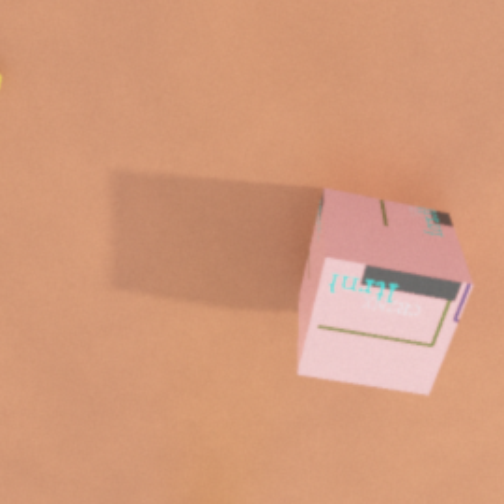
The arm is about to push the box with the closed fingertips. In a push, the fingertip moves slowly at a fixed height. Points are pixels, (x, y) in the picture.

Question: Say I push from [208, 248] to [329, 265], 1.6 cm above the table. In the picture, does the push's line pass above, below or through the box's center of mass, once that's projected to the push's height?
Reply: Through it

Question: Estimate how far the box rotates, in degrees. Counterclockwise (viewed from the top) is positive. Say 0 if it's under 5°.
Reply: 0
